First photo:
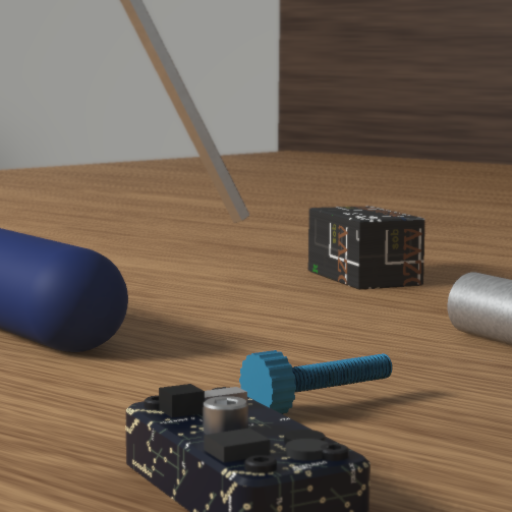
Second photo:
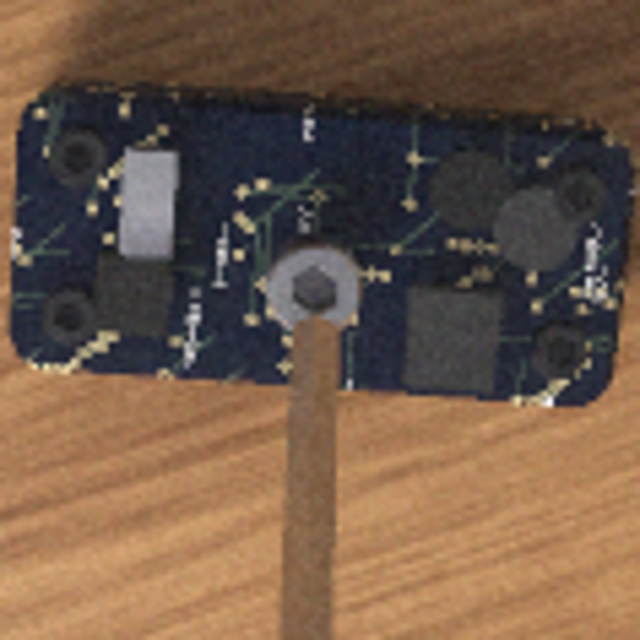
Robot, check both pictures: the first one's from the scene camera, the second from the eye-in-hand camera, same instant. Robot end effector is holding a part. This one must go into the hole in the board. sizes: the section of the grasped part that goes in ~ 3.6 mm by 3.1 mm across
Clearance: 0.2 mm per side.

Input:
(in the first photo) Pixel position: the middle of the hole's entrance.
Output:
[226, 401]
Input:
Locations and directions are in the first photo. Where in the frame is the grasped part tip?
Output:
[241, 218]
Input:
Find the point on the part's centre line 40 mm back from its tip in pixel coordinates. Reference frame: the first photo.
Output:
[138, 15]
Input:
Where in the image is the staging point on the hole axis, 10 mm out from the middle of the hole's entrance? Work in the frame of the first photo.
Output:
[226, 346]
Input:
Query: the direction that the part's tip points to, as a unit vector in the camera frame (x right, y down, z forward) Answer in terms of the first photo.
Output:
[0.40, 0.85, 0.34]
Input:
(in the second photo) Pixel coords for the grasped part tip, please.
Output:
[315, 332]
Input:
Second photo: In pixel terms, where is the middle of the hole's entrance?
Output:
[314, 291]
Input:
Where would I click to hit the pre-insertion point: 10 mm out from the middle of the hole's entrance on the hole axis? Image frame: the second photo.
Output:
[320, 316]
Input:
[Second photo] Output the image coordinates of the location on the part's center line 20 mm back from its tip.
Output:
[308, 549]
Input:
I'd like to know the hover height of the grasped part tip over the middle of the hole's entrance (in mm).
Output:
32.7 mm
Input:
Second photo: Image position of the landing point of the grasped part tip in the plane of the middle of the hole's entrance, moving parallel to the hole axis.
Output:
[299, 247]
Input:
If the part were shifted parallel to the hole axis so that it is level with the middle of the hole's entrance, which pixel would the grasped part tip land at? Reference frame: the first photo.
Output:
[240, 397]
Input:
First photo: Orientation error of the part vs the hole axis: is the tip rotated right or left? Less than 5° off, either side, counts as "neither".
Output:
right
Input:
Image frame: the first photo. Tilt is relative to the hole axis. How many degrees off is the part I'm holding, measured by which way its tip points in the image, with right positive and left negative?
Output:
26°
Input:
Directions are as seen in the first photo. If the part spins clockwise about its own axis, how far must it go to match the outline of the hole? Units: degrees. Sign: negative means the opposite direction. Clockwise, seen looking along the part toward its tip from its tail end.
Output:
4
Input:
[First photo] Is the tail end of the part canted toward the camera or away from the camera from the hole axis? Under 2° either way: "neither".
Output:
toward
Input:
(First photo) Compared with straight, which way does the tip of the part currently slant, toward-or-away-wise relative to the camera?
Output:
Away from the camera
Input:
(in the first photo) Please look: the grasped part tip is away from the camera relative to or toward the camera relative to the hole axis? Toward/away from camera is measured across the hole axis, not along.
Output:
away
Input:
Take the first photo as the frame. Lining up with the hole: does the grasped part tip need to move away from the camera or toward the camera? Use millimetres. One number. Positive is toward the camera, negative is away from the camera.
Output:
3.1
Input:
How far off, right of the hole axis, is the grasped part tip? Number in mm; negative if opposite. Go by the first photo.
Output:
2.6
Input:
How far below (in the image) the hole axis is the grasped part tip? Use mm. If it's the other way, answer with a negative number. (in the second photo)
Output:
-3.8
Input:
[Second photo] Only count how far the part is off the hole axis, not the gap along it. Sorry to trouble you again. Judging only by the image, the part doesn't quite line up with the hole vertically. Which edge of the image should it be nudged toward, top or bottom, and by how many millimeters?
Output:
Bottom, 3.8 mm
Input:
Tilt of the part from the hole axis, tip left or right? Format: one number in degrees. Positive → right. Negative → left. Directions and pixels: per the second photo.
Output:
3
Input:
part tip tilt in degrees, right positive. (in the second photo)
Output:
3
